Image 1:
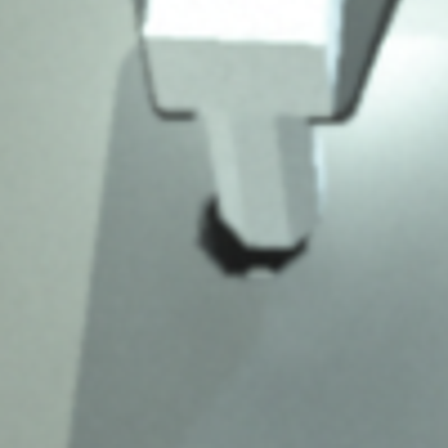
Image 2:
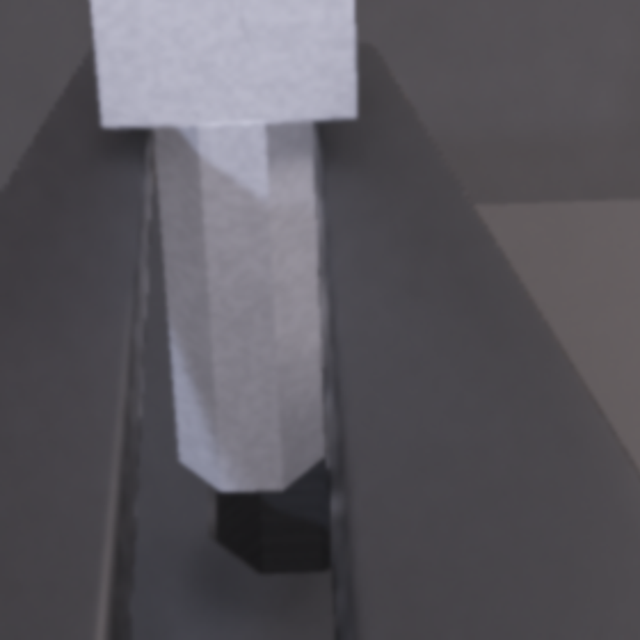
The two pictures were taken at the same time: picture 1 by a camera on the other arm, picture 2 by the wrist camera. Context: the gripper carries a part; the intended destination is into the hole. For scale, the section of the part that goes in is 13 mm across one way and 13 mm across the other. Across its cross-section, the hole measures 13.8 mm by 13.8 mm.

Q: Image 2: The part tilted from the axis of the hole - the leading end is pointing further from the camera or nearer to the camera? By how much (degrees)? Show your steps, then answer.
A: If it were straight, the part would be seen about 45° from end-on
It's seen about 45° from end-on
Its rear end leans 45 - 45 = 0°
Final answer: 0°

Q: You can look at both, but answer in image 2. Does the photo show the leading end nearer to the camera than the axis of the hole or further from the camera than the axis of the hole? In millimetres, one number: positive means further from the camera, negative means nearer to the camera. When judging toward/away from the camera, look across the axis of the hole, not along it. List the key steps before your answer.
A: Image 2: leading end at (252,441), hole at (290,507)
Image 1: leading end at (274,202), hole at (254,227)
Let g be the gap along the axis, d the offset away from image 2's camera, and s the offset to the right in image 2
s ≈ -3.2 mm
In image 2 it looks 5.8 mm out along the axis: 0.68 g + 0.73 d + 0.01 s = 5.8
In image 1 it looks 2.7 mm out along the axis: 0.44 g - 0.87 d + 0.19 s = 2.7
Solving: g = 8.2 mm, d = 0.3 mm
Final answer: 0.3

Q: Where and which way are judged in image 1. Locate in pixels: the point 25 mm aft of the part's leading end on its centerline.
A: (262,111)

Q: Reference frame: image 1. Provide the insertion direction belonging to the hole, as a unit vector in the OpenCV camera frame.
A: [0.08, 0.55, 0.83]

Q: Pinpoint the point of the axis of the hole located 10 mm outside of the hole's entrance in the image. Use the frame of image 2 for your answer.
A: (287,427)

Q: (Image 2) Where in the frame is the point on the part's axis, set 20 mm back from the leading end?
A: (242,268)

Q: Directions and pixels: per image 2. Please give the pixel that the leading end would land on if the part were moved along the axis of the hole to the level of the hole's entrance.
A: (255,506)

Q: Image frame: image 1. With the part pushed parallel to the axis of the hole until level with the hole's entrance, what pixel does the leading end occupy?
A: (278,230)
